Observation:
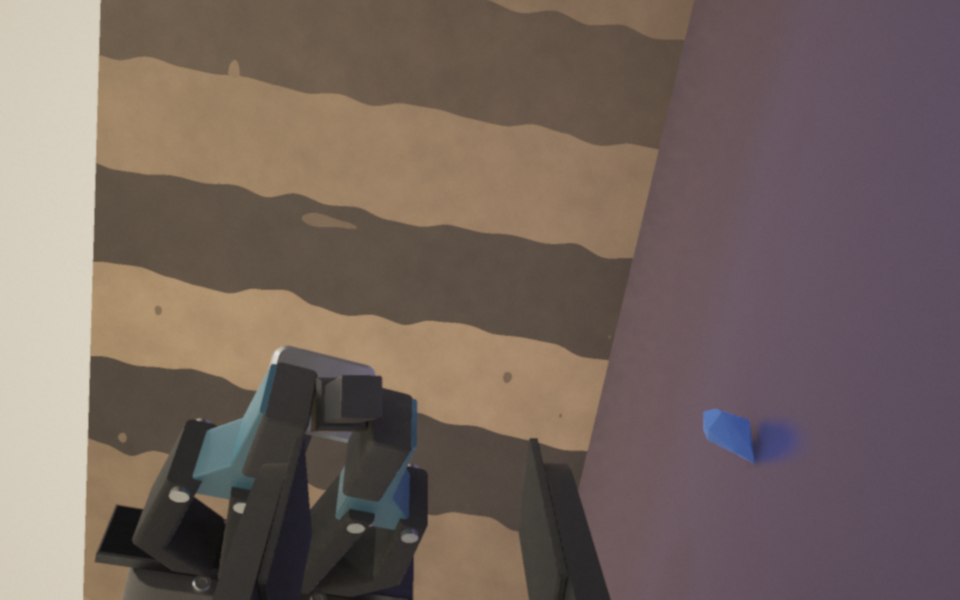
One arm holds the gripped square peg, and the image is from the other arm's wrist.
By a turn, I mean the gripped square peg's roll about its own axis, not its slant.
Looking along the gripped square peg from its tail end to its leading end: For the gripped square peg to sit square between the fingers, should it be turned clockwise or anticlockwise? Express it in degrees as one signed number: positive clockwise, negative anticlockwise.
-13

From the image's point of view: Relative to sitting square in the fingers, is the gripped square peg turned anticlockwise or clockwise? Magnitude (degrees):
13 deg anticlockwise

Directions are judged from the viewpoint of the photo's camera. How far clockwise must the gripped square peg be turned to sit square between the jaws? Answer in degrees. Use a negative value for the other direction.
13

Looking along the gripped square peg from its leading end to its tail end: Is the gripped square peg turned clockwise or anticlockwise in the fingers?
anticlockwise
